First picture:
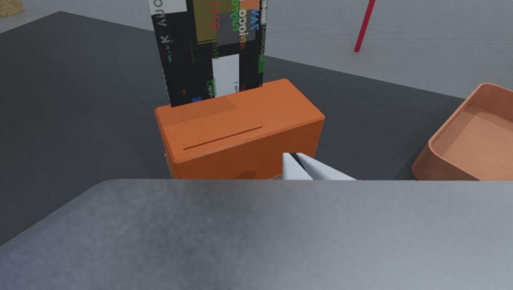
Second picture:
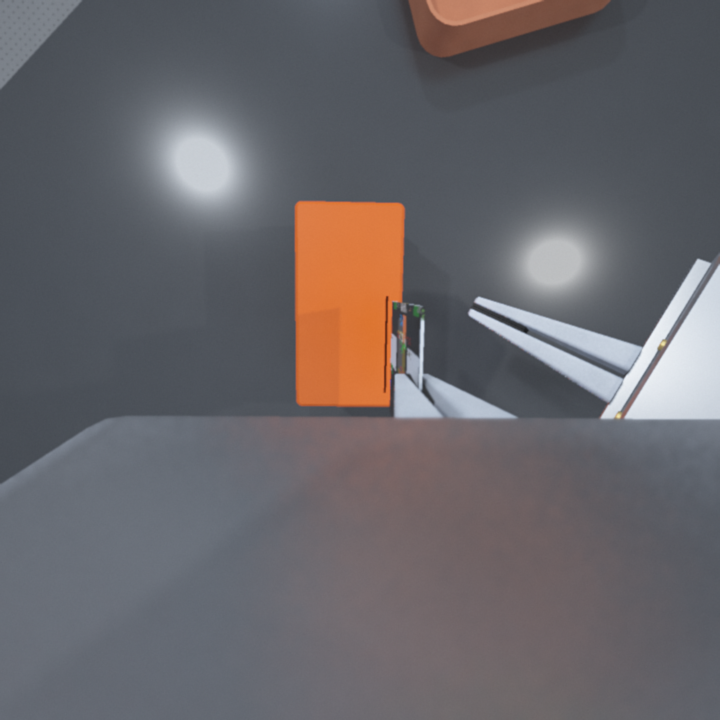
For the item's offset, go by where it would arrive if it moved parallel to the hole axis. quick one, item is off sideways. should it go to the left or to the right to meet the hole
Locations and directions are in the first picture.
to the right

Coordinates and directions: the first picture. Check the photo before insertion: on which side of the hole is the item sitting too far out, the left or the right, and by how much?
The left, 2 mm
